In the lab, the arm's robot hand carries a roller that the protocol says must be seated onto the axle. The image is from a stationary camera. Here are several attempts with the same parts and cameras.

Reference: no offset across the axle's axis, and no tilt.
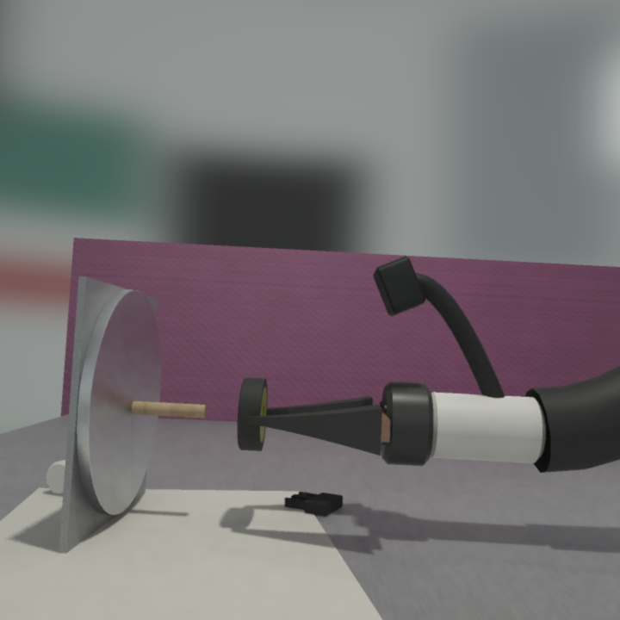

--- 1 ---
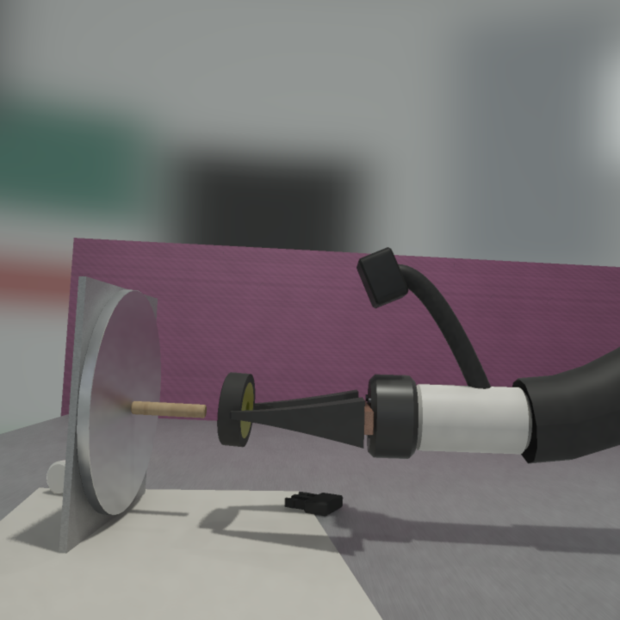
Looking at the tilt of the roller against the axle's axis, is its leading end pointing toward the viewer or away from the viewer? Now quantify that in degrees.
away, 4.5°
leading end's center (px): x=226, y=408

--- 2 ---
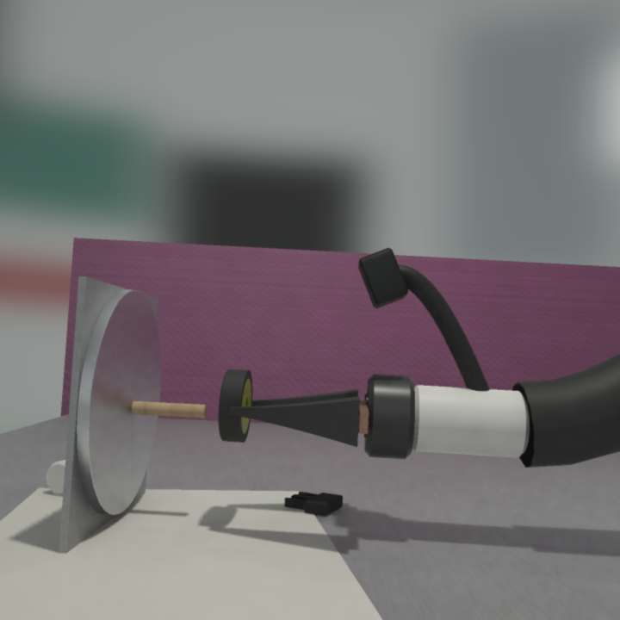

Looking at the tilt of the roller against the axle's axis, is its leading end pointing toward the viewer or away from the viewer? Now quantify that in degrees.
away, 1.9°
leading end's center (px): x=225, y=404

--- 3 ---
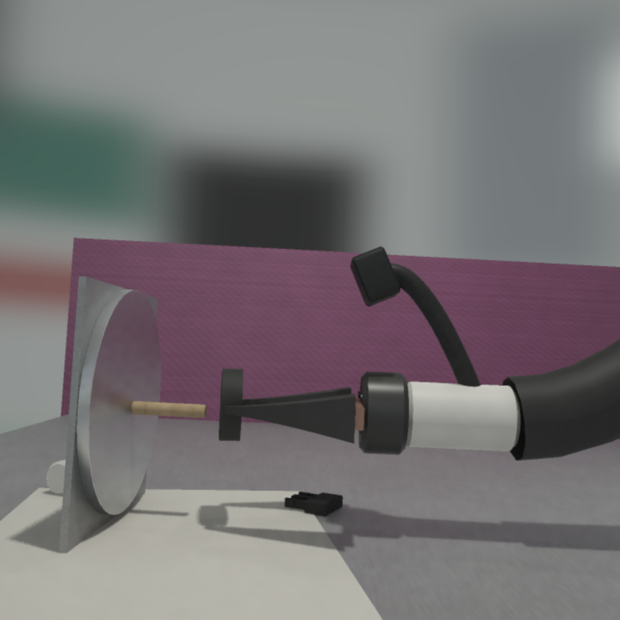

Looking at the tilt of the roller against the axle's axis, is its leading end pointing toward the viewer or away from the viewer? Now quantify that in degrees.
toward, 9.2°
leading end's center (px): x=220, y=404

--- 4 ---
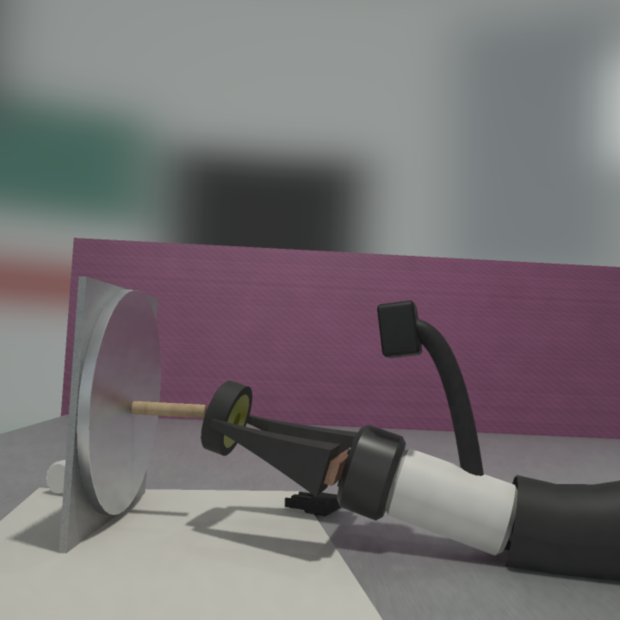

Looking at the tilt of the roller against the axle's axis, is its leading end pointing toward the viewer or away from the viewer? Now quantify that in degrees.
away, 10.1°
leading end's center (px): x=218, y=414

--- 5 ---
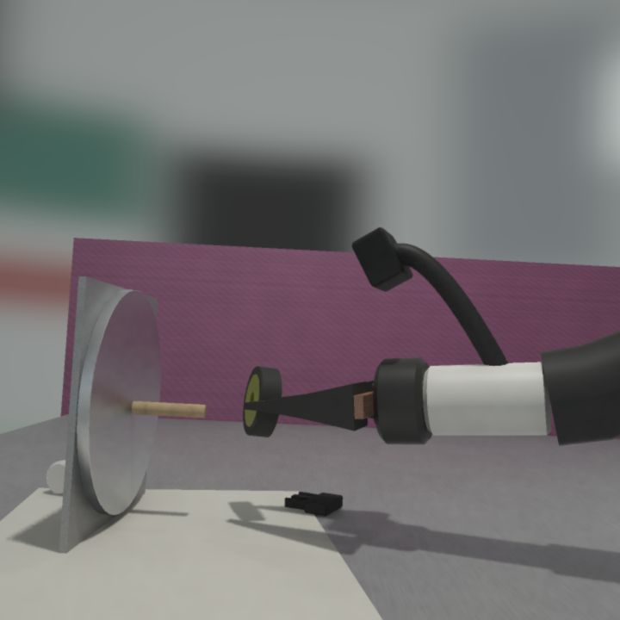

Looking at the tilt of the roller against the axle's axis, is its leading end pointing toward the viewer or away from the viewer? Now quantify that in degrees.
toward, 20.8°
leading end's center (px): x=251, y=400

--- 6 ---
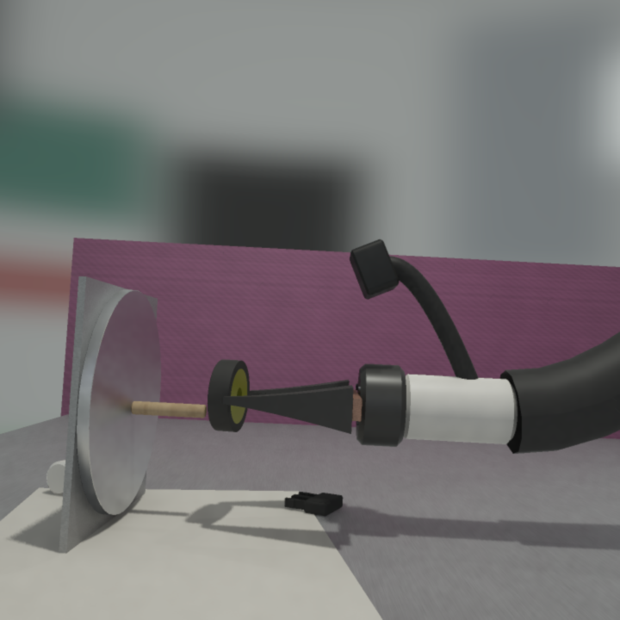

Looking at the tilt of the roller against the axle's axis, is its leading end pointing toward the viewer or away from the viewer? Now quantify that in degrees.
away, 9.2°
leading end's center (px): x=219, y=394

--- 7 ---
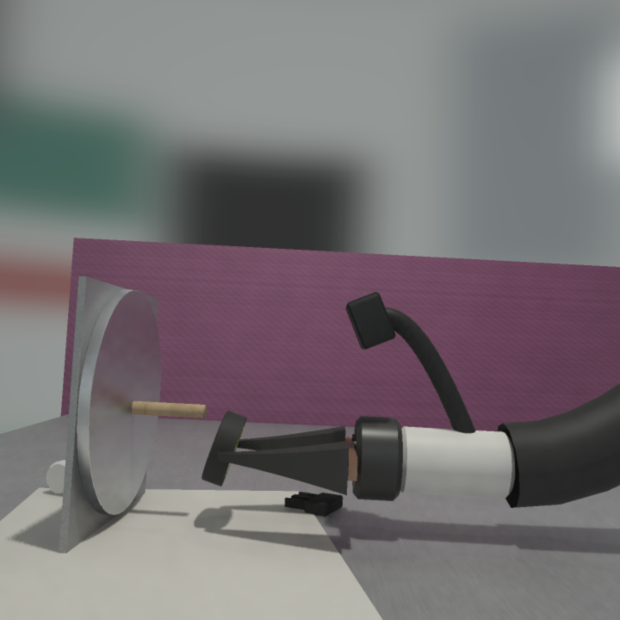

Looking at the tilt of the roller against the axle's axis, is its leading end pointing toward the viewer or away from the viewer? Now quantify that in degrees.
toward, 5.8°
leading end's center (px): x=214, y=444
